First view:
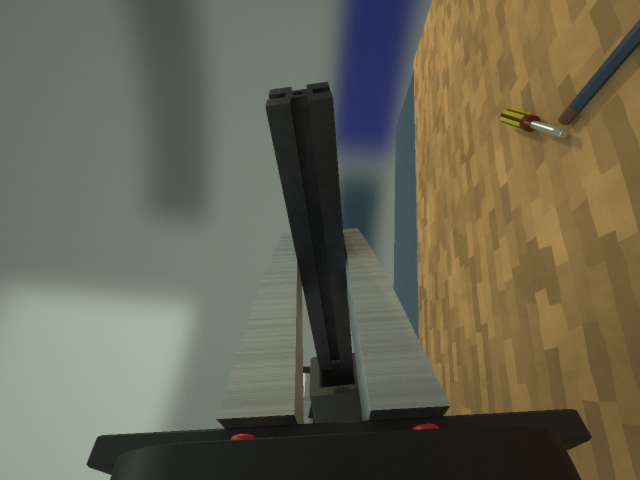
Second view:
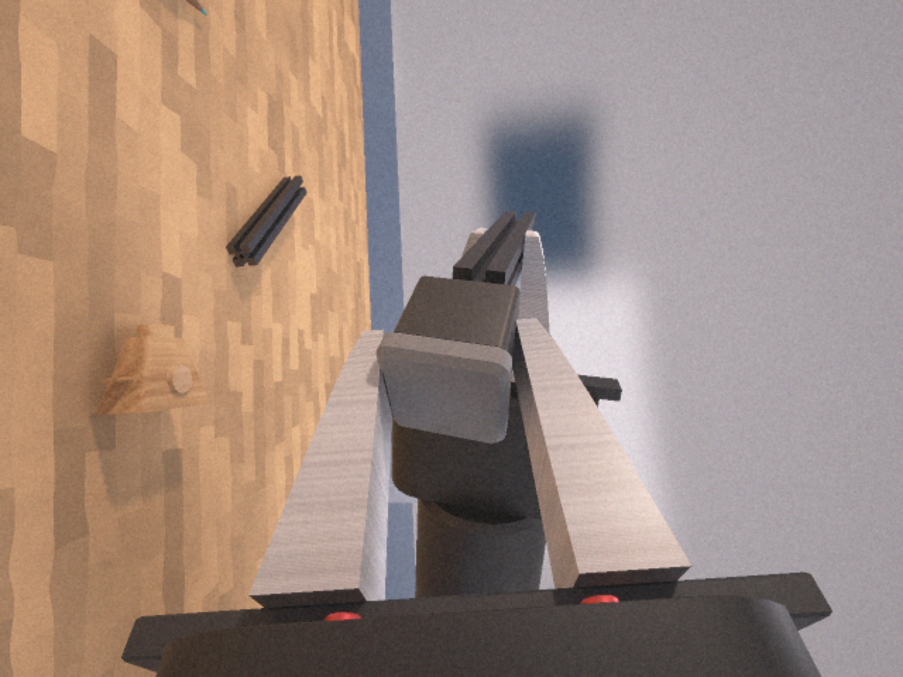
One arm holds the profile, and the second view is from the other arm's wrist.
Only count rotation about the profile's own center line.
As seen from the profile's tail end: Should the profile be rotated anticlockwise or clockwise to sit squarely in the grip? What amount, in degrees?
clockwise, 1 deg
